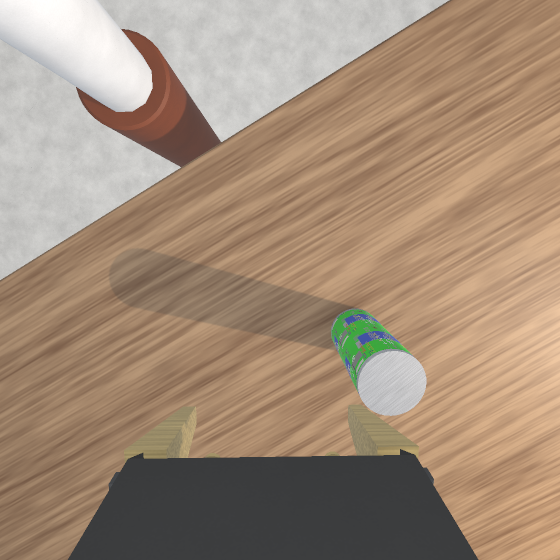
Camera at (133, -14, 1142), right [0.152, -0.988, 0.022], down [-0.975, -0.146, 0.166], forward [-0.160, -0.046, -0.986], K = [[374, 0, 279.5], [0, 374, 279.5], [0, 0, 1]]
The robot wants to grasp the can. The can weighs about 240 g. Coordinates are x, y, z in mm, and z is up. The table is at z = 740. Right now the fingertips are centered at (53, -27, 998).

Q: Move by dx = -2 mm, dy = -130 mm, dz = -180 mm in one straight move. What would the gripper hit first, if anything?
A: The can

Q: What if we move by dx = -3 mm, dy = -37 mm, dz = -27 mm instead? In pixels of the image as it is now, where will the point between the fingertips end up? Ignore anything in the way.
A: (345, 399)

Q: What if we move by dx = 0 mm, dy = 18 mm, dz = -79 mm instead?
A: (244, 344)

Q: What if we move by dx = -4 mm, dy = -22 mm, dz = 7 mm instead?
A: (324, 439)

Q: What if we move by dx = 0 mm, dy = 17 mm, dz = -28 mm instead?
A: (238, 379)

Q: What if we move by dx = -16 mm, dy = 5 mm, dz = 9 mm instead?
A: (254, 460)

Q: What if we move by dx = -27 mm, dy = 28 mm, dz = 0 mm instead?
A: (198, 464)

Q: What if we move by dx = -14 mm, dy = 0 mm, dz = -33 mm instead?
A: (268, 405)

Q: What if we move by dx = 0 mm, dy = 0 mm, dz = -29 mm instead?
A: (272, 382)
